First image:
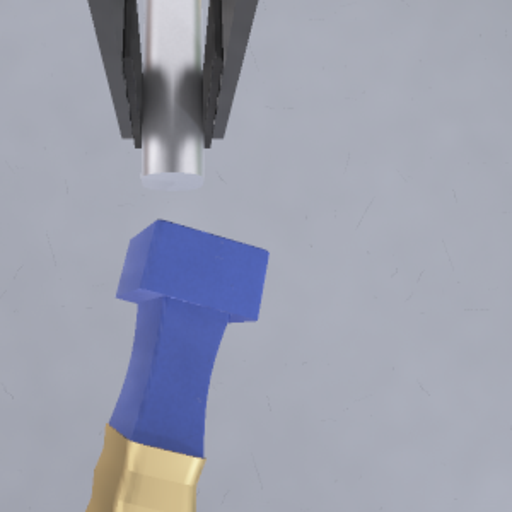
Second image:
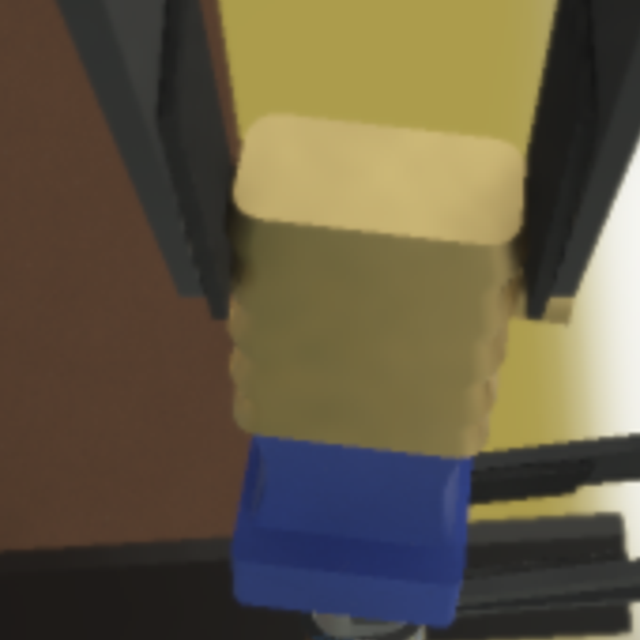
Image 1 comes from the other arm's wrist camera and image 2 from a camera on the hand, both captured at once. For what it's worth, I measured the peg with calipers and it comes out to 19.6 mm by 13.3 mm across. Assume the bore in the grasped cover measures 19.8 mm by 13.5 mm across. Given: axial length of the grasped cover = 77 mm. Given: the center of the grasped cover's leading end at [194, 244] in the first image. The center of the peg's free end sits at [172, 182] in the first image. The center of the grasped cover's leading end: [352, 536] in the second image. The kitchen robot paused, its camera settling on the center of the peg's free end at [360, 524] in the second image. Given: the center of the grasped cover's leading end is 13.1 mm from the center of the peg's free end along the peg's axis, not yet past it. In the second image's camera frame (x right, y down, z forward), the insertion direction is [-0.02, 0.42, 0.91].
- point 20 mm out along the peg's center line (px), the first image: [172, 278]
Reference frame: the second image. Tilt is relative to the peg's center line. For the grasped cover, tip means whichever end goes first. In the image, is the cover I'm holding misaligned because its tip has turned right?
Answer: No
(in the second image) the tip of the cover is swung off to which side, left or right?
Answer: left
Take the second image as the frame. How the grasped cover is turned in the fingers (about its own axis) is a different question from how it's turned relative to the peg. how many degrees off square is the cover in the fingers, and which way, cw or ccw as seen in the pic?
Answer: 6° cw
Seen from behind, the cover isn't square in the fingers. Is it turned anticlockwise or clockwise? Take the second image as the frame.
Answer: clockwise
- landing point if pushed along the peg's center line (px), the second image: [354, 556]
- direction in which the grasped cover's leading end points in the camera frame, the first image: [0.23, -0.90, 0.38]
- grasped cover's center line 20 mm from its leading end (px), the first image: [173, 342]
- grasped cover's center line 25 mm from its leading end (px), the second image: [360, 446]
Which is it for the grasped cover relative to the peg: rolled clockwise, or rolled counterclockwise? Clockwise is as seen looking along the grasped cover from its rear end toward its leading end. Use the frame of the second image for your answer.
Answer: clockwise
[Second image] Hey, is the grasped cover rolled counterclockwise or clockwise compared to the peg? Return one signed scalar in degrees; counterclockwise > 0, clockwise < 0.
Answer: -14
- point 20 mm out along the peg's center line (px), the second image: [358, 489]
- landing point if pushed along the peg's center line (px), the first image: [194, 183]
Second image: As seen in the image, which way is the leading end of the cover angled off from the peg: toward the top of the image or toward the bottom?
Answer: bottom
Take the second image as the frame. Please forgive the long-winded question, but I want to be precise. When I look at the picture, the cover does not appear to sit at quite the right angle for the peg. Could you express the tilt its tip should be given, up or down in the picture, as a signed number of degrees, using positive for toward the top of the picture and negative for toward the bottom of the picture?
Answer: +14°
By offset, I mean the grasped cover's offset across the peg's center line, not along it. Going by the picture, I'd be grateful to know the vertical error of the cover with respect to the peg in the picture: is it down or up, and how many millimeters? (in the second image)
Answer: Down, 4.8 mm
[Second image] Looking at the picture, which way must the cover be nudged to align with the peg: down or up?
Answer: Up
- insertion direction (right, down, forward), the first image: [0.00, -0.95, 0.32]
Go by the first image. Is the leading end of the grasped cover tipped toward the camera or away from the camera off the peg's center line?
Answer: away
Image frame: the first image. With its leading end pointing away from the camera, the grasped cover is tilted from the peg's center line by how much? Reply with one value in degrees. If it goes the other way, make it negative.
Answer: 5
